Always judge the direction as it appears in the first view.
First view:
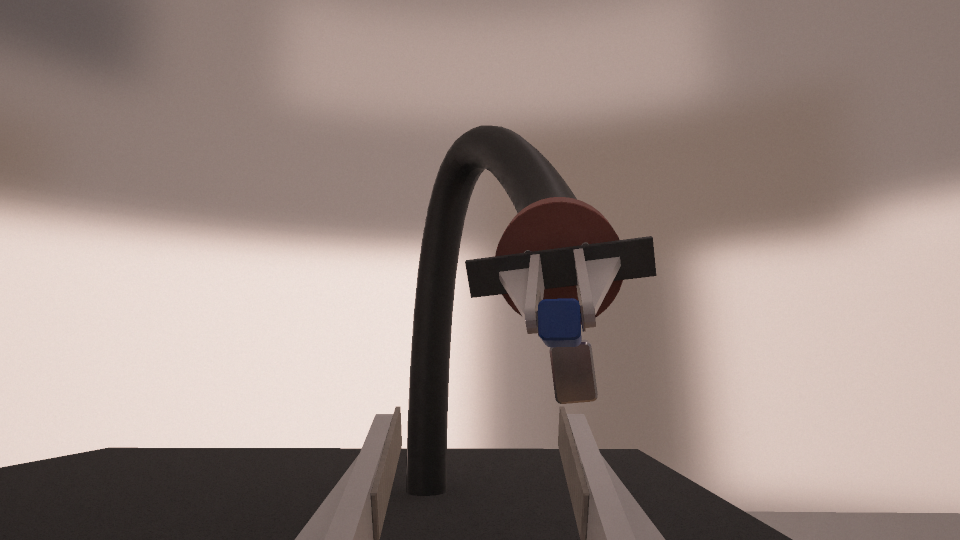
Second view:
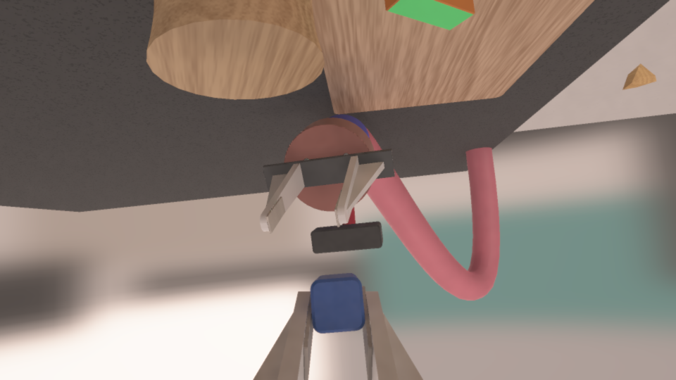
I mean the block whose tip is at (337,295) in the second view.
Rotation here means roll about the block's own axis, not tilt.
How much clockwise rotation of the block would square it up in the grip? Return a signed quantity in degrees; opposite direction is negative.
-5

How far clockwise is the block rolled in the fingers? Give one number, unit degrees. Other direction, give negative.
+5
